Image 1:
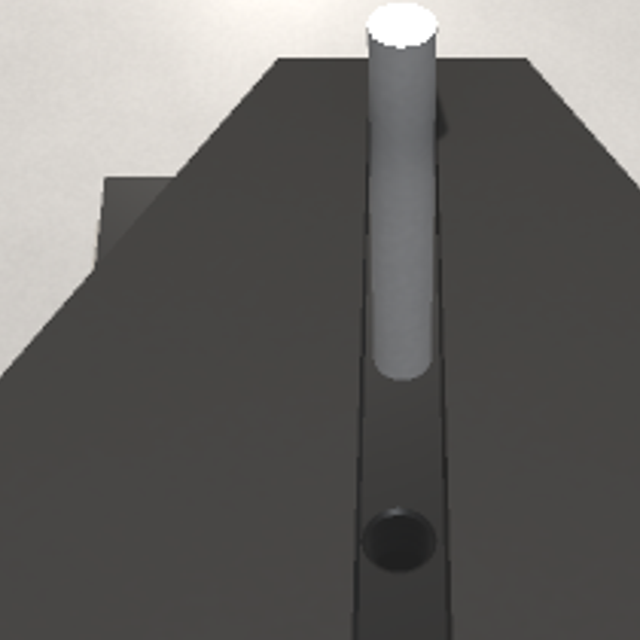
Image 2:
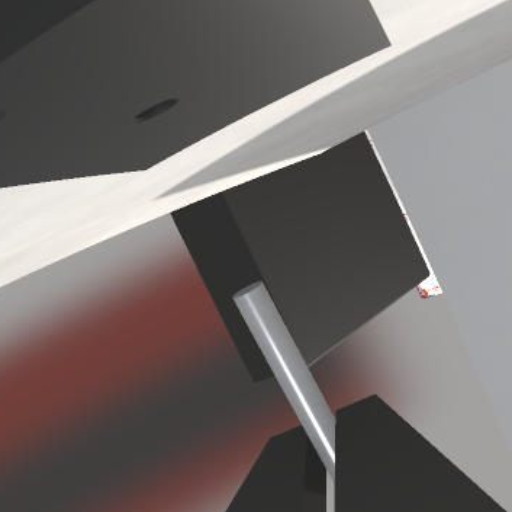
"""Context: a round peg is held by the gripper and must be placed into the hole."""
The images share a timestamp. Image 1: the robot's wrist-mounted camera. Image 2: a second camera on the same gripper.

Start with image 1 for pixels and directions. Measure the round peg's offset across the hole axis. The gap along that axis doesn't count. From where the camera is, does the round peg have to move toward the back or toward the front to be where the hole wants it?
front
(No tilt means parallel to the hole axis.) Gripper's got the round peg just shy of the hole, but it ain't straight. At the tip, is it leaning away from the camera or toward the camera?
Toward
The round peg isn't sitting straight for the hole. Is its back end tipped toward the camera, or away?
Away
